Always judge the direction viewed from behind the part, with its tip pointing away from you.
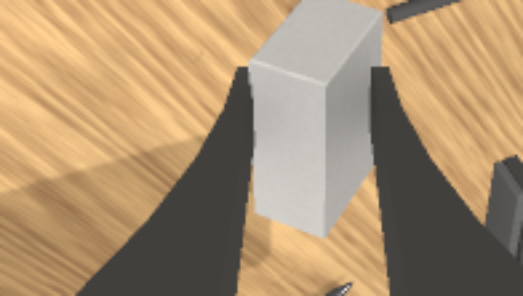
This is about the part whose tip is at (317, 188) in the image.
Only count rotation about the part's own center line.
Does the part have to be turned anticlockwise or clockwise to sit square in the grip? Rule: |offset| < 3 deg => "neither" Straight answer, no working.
anticlockwise
